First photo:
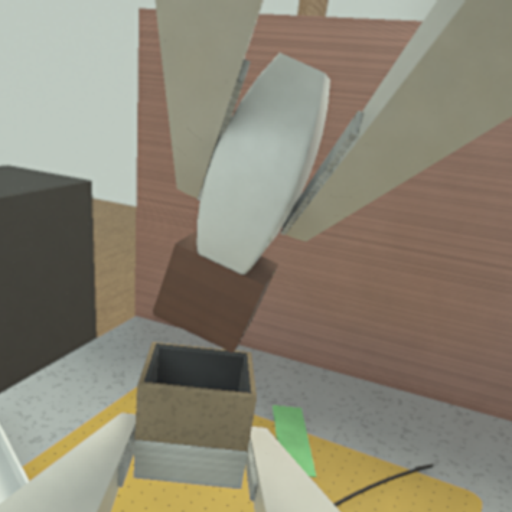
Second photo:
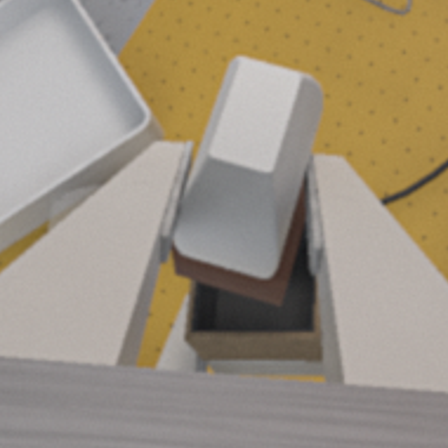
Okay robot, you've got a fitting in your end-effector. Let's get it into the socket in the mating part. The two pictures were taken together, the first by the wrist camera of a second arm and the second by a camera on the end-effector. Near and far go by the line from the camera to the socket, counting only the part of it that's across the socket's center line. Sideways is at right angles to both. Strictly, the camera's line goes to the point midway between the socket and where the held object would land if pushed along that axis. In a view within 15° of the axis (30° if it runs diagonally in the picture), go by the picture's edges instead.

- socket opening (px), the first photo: [199, 366]
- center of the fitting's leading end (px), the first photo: [203, 320]
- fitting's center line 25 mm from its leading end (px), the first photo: [242, 225]
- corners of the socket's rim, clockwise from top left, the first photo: [158, 344], [244, 353], [247, 391], [147, 380]
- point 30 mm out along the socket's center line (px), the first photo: [211, 249]
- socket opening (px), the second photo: [255, 272]
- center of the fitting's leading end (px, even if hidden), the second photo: [243, 241]
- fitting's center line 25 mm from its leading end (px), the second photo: [247, 196]
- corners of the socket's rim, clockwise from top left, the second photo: [206, 223], [313, 219], [309, 327], [195, 328]
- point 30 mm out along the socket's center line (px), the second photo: [221, 212]
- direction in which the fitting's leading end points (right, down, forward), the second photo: [-0.05, 0.41, 0.91]
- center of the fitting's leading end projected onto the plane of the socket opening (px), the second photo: [255, 264]
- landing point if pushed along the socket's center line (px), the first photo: [199, 363]
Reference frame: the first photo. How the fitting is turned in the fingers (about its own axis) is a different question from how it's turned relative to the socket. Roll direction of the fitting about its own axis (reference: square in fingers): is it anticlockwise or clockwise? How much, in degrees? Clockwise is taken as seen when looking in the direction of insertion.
12 degrees clockwise
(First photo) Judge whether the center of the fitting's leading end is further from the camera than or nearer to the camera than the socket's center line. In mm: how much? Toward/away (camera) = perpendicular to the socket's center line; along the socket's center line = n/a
2.0 mm further
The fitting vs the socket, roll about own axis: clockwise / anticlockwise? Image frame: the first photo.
clockwise
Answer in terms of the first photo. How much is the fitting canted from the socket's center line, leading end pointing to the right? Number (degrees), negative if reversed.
-15
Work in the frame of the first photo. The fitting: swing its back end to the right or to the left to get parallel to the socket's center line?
left
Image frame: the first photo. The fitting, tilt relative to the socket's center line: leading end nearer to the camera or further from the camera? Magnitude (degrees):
5 degrees further
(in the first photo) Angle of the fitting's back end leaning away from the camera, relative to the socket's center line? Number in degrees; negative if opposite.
-5
